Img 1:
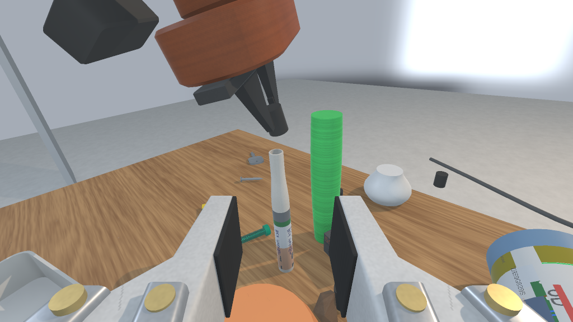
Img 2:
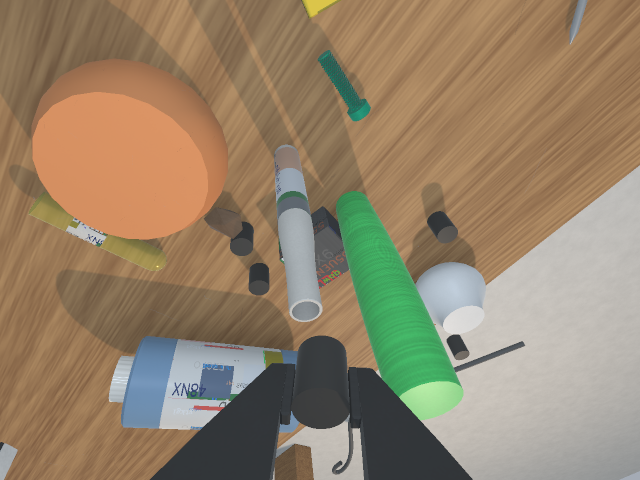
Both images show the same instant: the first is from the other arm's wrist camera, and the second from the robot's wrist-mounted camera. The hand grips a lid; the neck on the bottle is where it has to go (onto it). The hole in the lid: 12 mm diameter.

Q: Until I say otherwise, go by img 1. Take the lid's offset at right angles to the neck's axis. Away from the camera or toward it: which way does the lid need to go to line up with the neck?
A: toward
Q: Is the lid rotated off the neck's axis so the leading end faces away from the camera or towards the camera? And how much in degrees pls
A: 6° away
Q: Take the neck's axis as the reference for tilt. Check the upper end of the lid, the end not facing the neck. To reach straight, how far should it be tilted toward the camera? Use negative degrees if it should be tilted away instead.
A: -6°
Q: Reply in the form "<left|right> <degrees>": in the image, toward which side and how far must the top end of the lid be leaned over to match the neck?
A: right 13
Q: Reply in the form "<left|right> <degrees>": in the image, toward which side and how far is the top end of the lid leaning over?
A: left 13
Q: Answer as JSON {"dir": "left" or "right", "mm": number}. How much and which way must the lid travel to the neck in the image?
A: {"dir": "left", "mm": 4}
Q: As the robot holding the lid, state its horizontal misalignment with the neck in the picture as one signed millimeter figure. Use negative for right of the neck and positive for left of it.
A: -4 mm
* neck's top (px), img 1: (275, 151)
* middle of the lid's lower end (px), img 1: (279, 131)
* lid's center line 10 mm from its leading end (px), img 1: (274, 119)
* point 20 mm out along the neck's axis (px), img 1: (273, 126)
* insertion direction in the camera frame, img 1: [0.06, 0.89, 0.45]
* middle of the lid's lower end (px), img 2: (322, 354)
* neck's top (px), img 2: (305, 311)
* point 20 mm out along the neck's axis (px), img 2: (312, 364)
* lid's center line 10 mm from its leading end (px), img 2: (321, 380)
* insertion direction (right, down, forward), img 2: [-0.13, -0.59, 0.79]
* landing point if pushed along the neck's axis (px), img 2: (316, 316)
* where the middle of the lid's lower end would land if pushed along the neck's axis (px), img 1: (280, 149)
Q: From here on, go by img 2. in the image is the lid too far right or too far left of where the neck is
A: too far right
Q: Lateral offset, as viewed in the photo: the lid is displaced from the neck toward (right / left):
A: Right
